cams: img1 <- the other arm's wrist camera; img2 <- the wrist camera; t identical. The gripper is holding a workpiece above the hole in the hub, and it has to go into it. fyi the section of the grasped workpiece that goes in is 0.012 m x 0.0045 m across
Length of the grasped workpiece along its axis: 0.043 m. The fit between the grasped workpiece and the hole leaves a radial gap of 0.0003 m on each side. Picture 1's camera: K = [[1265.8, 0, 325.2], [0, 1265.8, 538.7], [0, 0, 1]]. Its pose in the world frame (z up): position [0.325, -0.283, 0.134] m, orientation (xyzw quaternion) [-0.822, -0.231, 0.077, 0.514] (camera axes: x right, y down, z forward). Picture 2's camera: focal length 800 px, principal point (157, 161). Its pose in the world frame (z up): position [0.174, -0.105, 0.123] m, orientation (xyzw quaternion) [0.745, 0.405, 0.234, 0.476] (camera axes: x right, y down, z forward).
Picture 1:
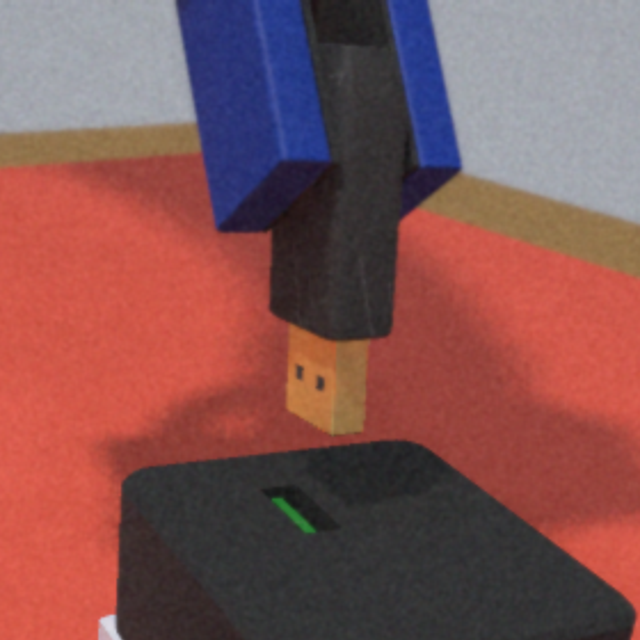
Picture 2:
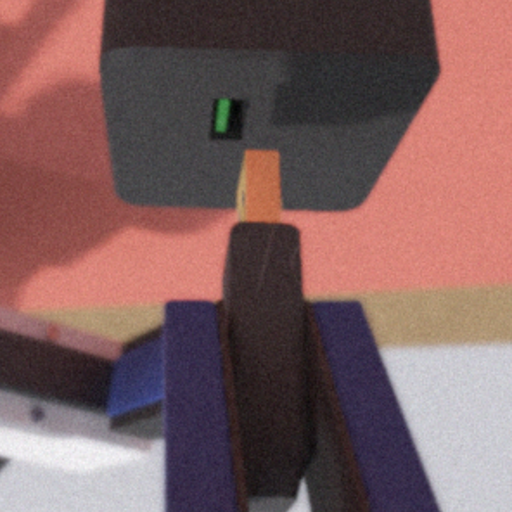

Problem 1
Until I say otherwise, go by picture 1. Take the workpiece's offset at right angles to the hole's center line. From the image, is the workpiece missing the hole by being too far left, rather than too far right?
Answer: No
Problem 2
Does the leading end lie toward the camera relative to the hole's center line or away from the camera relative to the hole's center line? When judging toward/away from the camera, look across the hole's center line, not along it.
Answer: Away
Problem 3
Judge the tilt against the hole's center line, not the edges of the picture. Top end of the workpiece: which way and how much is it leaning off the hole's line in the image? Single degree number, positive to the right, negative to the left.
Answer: -4°
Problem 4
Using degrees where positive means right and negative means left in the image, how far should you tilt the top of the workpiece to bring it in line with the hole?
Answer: 4°
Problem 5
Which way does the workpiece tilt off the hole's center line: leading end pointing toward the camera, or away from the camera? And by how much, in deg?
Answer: 5° toward
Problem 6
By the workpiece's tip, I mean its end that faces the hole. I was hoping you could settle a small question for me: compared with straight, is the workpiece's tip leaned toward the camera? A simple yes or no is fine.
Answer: Yes
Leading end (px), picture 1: (323, 421)
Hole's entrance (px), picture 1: (300, 508)
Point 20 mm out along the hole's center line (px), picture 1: (318, 354)
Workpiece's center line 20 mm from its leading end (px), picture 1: (331, 257)
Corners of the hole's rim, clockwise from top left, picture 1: (260, 489), (295, 484), (343, 528), (306, 534)
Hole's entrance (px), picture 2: (228, 120)
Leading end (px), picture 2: (257, 173)
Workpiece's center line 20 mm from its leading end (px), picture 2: (260, 308)
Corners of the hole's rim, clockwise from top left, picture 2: (213, 98), (250, 99), (242, 140), (209, 139)
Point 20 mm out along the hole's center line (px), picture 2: (229, 248)
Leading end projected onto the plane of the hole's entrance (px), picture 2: (256, 110)
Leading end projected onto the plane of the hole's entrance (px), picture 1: (315, 493)
